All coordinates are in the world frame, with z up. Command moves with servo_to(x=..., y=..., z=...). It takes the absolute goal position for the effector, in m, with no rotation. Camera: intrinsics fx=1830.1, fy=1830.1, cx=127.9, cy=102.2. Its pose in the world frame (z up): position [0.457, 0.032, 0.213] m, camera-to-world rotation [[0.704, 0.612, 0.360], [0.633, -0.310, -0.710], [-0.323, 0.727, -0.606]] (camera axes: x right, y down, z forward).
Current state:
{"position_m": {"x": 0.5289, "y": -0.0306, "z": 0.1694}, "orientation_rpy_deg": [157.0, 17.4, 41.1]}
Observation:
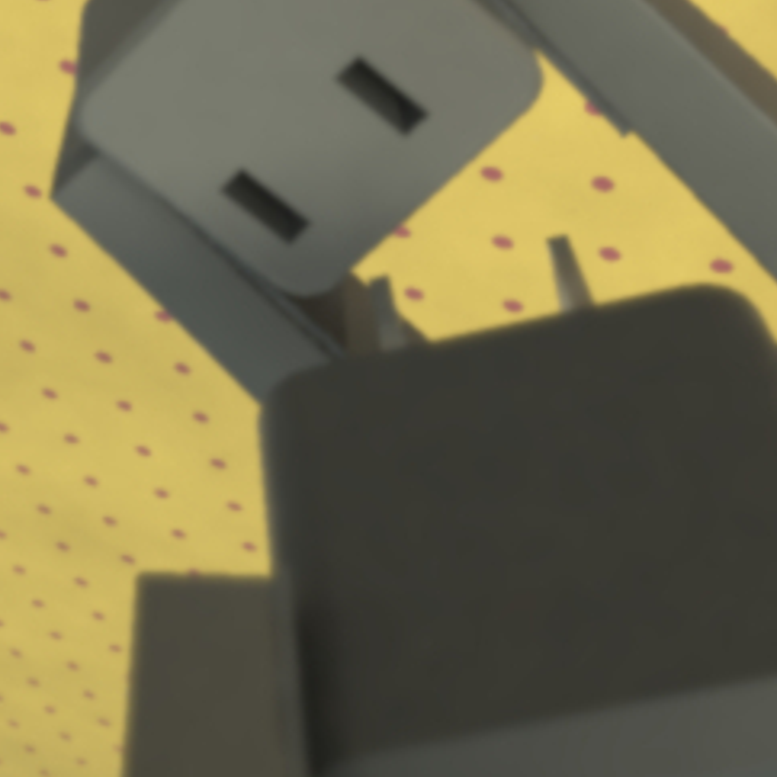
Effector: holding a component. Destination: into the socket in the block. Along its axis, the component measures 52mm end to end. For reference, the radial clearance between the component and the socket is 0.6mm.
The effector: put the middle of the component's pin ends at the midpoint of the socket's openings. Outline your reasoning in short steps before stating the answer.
Now at {"x": 0.5289, "y": -0.0306, "z": 0.1694}
Move by {"x": -0.0101, "y": -0.0088, "z": -0.0084}
x: 0.5289 - 0.0101 = 0.5188
y: -0.0306 - 0.0088 = -0.0394
z: 0.1694 - 0.0084 = 0.1610
Answer: servo_to(x=0.5188, y=-0.0394, z=0.1610)
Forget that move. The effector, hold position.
servo_to(x=0.5289, y=-0.0306, z=0.1694)
